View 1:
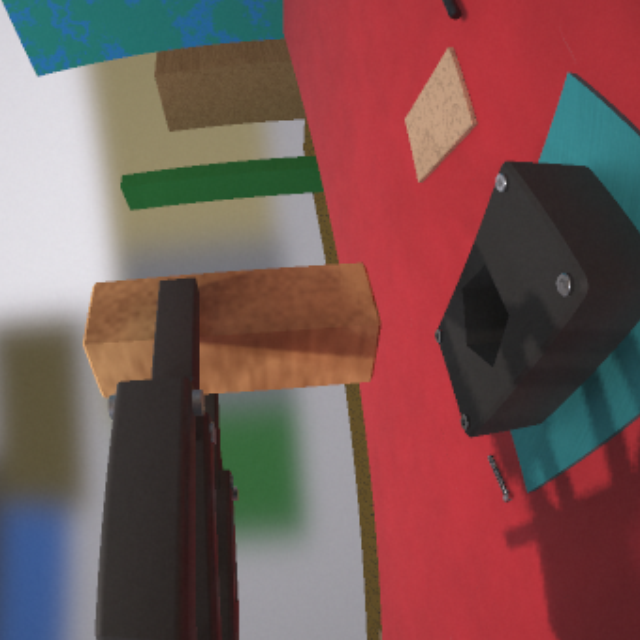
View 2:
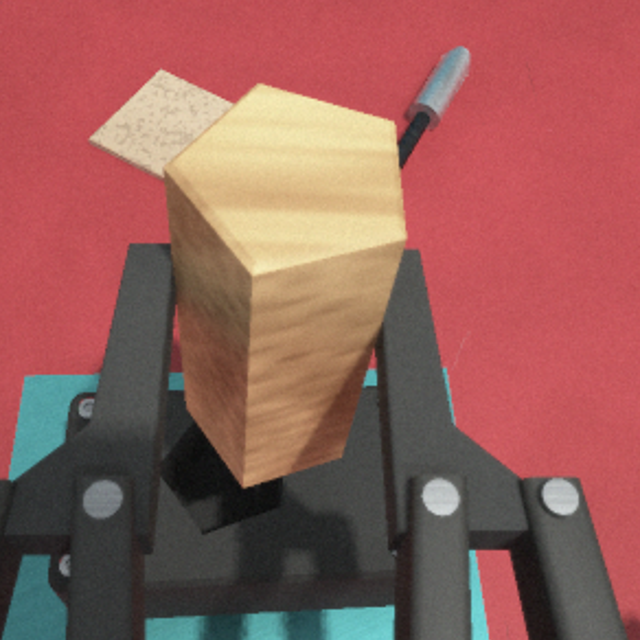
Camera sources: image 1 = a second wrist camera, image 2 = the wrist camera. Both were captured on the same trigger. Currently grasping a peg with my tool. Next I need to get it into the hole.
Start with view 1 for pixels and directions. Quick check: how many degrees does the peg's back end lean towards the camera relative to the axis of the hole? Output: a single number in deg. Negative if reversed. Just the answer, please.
+0.6
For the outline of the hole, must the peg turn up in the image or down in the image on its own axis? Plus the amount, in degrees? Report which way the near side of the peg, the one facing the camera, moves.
up, 1.9°
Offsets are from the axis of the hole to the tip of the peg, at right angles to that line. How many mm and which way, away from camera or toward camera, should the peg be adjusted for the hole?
10.7 mm away from the camera.
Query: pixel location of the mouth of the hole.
x=482, y=316
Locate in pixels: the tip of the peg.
x=365, y=321
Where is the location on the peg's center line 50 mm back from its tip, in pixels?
x=185, y=334
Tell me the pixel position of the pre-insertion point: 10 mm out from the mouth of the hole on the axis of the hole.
x=455, y=319
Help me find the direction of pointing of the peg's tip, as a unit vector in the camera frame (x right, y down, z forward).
[1.00, -0.07, -0.05]
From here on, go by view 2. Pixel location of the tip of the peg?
x=271, y=411
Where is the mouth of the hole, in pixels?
x=226, y=466
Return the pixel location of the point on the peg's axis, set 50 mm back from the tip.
x=285, y=273
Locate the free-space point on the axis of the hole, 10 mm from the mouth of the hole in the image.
x=225, y=451
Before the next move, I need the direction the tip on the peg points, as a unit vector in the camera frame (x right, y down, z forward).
[-0.11, 0.58, 0.81]
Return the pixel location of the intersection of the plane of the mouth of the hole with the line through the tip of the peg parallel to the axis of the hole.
x=266, y=484
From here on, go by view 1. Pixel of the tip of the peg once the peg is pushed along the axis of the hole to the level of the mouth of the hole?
x=498, y=309
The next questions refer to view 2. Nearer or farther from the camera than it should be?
nearer
